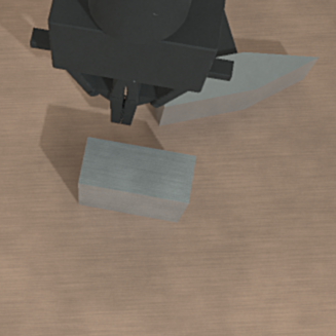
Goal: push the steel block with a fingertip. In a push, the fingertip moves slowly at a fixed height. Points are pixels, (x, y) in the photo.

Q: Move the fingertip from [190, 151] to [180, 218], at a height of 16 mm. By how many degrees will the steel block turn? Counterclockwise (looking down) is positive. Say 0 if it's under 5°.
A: -48

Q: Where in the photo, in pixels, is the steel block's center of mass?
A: [134, 181]
